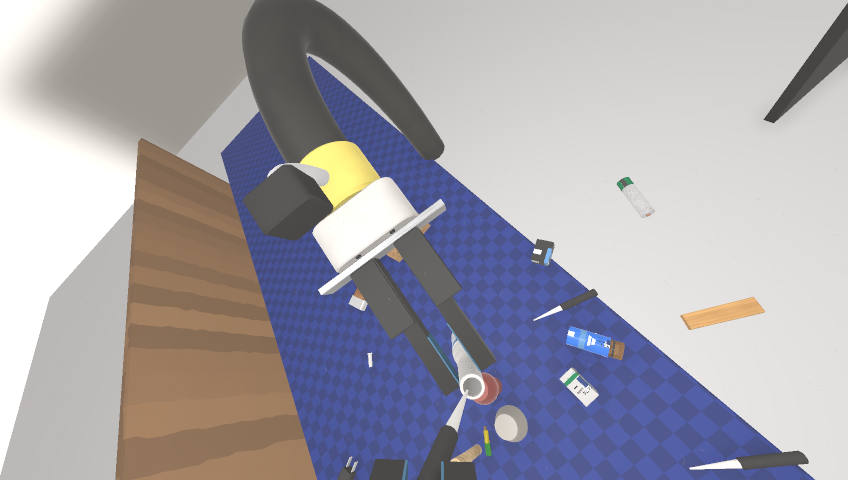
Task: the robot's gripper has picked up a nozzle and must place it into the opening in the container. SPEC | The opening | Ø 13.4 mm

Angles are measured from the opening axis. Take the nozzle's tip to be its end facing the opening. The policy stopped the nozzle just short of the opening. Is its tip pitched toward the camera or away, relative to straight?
Its tip is pitched toward the camera.

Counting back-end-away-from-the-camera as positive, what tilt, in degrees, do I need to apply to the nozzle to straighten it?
-3 degrees

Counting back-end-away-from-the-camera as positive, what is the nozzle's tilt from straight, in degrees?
3 degrees

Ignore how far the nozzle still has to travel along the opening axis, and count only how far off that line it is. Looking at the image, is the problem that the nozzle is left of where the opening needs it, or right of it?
It's left of it.

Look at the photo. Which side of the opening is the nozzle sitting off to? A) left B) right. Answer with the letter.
A

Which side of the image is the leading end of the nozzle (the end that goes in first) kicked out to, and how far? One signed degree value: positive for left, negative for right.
-18°

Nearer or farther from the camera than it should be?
nearer

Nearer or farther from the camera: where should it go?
farther

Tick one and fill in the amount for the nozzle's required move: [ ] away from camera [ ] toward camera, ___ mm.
Away from camera, 1.6 mm
